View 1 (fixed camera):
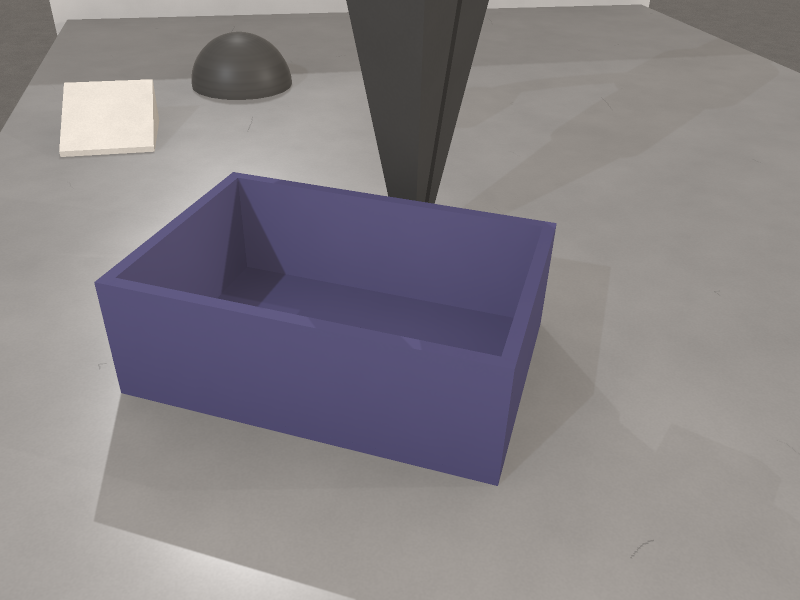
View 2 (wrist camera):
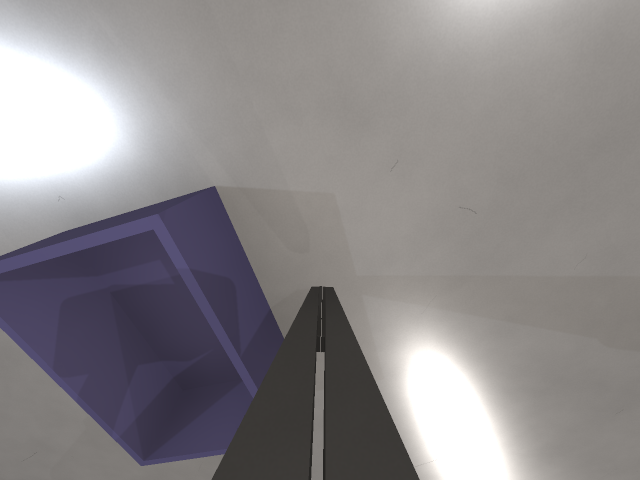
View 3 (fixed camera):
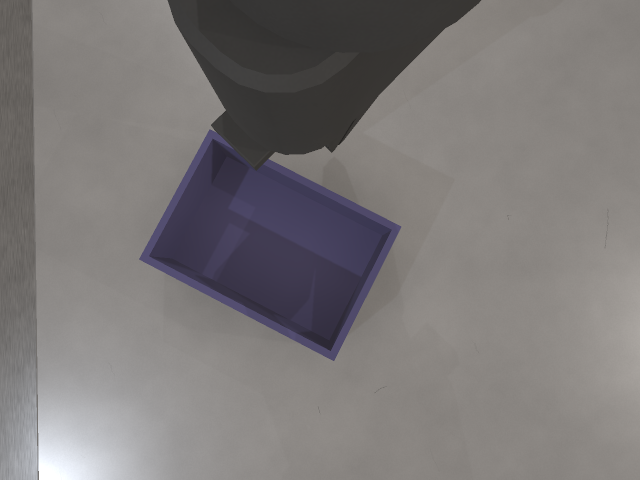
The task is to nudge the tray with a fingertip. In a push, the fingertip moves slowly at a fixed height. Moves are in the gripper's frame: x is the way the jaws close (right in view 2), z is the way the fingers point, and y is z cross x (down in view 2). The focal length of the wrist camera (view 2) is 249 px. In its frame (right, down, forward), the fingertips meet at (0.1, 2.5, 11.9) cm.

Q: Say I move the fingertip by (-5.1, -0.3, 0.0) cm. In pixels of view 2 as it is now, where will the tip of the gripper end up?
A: (215, 285)

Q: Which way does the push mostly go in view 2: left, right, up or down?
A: left

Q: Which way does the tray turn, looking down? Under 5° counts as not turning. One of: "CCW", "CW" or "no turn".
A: CCW

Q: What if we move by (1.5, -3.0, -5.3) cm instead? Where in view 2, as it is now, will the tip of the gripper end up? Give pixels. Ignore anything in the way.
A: (383, 322)

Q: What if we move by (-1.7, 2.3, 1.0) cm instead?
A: (291, 315)

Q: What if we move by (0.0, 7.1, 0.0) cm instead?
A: (319, 392)

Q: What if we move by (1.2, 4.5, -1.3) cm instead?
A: (344, 384)

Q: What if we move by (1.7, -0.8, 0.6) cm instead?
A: (357, 271)

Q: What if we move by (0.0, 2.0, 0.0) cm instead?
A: (321, 325)
